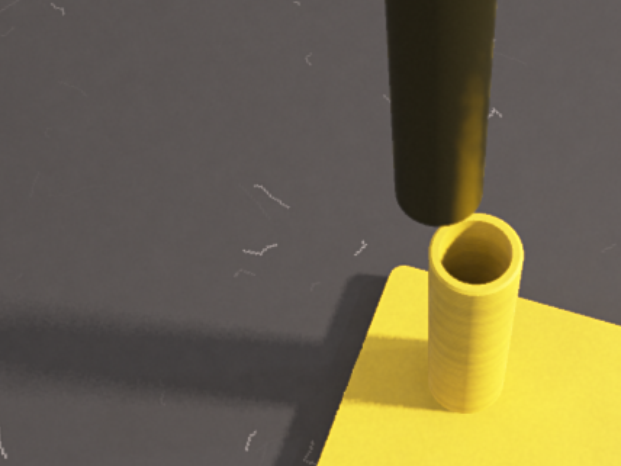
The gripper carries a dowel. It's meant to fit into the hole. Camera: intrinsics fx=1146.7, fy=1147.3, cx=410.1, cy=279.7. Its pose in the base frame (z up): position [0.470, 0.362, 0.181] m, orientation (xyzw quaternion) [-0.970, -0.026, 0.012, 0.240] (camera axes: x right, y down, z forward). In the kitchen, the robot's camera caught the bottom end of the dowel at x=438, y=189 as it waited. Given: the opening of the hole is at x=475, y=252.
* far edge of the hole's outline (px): x=477, y=220
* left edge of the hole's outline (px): x=438, y=250
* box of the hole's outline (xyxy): [438, 220, 512, 285]
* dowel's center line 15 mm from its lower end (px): x=439, y=101
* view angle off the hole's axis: 29 degrees
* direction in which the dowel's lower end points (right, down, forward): [0.02, 0.47, 0.88]
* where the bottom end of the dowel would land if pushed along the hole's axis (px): x=436, y=325
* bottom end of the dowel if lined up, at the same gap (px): x=487, y=104
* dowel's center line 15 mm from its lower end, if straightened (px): x=440, y=101
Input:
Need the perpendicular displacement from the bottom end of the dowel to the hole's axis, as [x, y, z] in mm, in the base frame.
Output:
[4.8, 11.0, 0.0]
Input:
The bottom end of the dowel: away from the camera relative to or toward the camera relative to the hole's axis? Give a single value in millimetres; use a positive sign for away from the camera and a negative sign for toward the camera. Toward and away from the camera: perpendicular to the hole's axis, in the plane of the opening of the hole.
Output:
-11.1
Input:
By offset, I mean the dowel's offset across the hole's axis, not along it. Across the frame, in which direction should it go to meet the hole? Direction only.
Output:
right
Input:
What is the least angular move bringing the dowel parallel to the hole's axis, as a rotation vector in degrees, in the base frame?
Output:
[0, 0, 0]
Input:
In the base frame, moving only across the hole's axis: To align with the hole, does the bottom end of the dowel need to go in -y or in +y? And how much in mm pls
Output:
11.0 mm +y
